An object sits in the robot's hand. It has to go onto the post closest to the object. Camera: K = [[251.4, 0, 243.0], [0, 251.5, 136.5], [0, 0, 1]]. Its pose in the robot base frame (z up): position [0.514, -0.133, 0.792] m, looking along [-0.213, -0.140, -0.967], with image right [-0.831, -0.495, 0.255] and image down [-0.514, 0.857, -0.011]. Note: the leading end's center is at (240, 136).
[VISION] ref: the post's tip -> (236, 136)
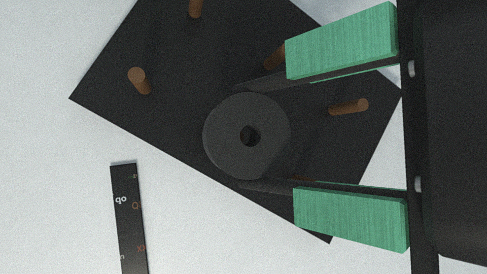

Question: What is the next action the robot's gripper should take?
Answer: It's lined up and straight, so slide it straight on.
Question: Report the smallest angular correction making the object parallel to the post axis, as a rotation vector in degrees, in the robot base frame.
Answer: [0, 0, 0]
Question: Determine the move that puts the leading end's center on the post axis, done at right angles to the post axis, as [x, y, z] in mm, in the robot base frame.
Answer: [-0.4, 0.1, 0.0]
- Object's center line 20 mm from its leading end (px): (249, 135)
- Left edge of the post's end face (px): (229, 136)
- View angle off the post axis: 13°
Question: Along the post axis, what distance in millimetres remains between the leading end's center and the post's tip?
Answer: Hard to tell when looking along the axis: about 2 to 19 mm. A side view would help.
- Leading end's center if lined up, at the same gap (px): (240, 136)
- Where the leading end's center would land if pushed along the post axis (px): (236, 136)
